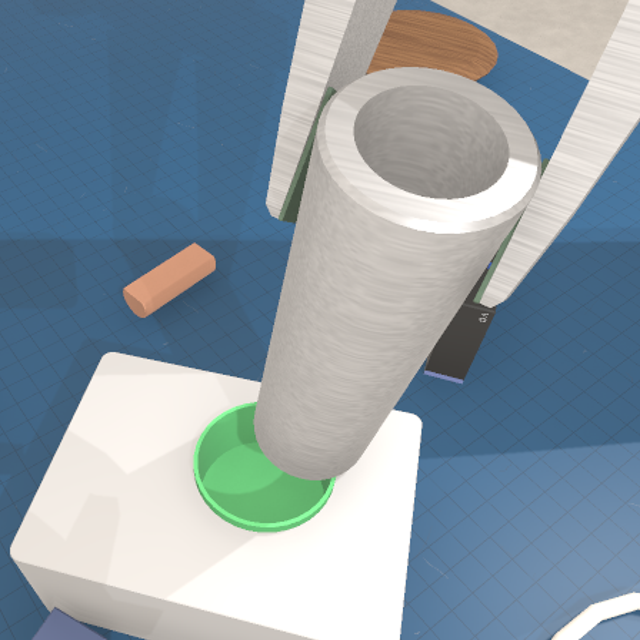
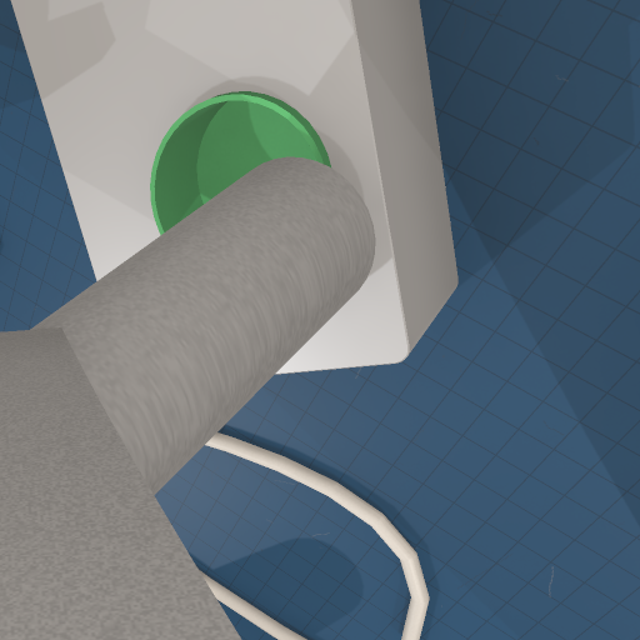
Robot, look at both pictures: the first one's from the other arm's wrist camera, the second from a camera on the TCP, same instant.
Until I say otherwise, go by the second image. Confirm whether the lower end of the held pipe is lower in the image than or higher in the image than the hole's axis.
Lower
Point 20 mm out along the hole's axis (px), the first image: (267, 426)
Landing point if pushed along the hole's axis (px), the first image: (310, 430)

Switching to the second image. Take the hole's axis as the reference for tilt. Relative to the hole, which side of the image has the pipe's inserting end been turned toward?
Right
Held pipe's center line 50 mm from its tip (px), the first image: (343, 348)

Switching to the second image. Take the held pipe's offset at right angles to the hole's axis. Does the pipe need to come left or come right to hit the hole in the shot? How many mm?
Left, 17.8 mm

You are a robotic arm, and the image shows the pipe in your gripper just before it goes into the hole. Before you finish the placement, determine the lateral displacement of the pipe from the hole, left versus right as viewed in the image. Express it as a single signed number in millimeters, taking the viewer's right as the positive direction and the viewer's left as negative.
+17.8 mm
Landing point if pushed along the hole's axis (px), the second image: (302, 233)

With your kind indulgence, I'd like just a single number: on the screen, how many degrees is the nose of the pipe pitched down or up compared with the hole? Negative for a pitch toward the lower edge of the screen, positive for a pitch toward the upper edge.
+8°
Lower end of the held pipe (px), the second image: (296, 238)
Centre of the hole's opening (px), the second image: (233, 197)
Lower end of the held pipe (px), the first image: (311, 425)
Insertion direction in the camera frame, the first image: [0.00, 0.60, 0.80]
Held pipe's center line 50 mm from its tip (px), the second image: (175, 341)
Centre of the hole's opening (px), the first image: (265, 460)
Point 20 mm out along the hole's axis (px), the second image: (196, 220)
